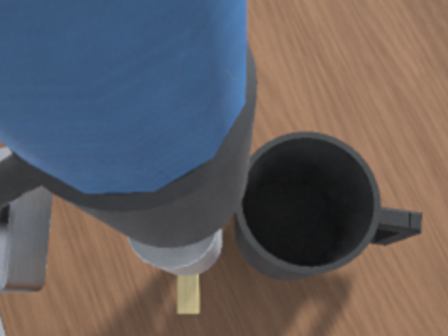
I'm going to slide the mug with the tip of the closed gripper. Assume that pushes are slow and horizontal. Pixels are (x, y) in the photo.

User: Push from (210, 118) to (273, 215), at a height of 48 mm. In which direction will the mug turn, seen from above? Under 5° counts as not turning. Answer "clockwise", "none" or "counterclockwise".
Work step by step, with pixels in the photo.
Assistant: In the photo, it goes mostly down.
The center of mass is at (303, 219). Projected to the push's height, it's at (306, 216).
The push's line passes left of the center of mass.
Pushing down, left of the center of mass, turns it counterclockwise.
Answer: counterclockwise
